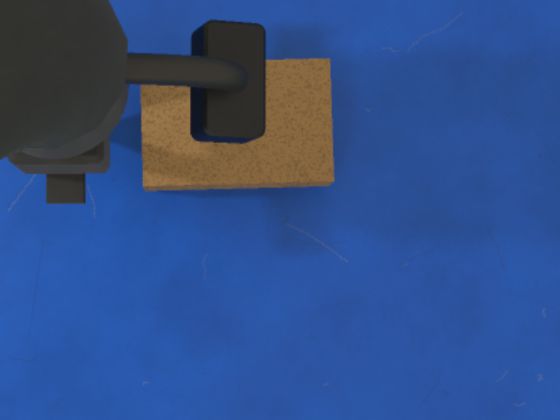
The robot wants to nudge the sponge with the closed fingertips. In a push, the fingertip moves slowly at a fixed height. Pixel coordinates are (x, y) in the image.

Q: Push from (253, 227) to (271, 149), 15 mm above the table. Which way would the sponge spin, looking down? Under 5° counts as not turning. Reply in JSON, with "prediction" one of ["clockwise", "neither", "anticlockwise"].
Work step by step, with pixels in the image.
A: In the image, it goes mostly up.
The center of mass is at (235, 125).
The push's line passes right of the center of mass.
Pushing up, right of the center of mass, turns it counterclockwise.
Answer: {"prediction": "anticlockwise"}
